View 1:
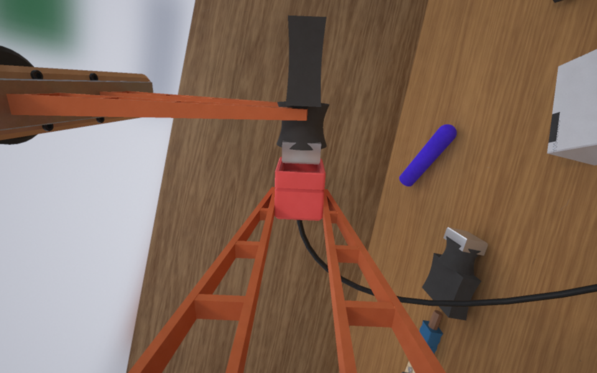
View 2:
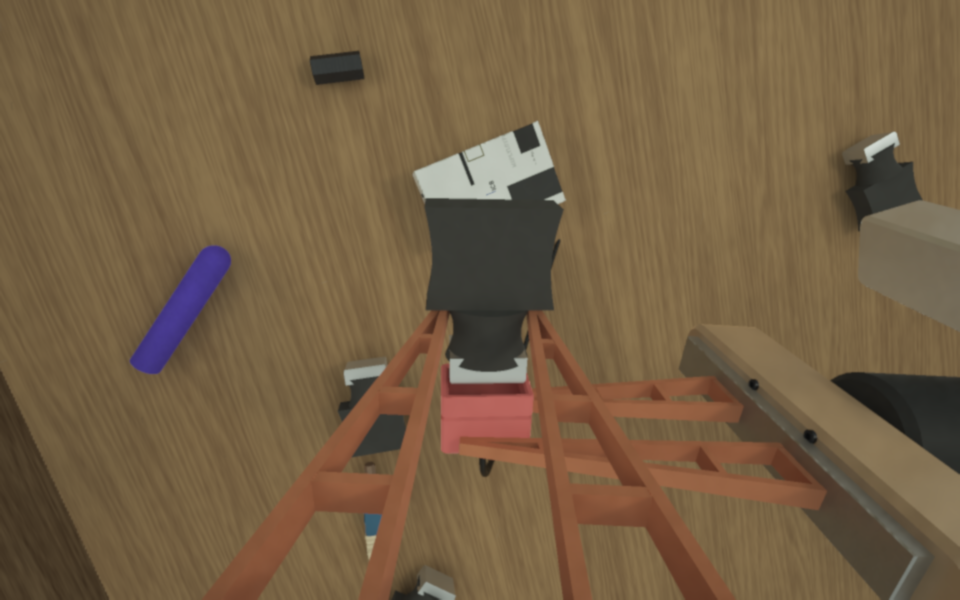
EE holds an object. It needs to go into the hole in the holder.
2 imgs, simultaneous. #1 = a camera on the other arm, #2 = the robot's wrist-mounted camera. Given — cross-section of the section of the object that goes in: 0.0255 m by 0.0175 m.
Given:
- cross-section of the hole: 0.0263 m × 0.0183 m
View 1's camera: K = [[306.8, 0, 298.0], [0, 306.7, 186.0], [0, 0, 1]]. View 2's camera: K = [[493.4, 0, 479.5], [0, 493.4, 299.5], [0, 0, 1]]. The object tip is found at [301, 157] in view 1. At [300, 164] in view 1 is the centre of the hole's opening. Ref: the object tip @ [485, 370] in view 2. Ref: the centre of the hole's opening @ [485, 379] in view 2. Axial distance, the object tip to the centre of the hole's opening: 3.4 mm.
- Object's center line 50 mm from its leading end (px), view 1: [305, 48]
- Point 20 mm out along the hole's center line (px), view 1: [302, 123]
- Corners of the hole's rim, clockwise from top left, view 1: [284, 157], [317, 159], [320, 172], [280, 170]
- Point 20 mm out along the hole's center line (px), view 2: [487, 327]
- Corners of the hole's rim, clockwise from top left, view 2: [447, 366], [518, 365], [526, 392], [448, 393]
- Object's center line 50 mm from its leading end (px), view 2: [491, 231]
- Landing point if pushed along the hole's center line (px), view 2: [485, 379]
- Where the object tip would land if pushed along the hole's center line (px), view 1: [300, 164]

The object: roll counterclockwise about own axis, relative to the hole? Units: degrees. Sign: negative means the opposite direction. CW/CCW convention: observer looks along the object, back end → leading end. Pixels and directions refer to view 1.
0

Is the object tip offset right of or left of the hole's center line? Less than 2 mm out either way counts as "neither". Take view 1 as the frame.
neither

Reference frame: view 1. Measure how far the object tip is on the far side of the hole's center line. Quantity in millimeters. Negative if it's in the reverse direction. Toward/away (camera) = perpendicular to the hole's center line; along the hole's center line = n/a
0

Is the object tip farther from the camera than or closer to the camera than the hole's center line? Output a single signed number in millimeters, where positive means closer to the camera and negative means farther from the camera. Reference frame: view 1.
0

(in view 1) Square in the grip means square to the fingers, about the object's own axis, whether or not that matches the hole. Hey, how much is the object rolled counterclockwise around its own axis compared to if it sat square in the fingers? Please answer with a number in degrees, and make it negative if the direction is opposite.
6
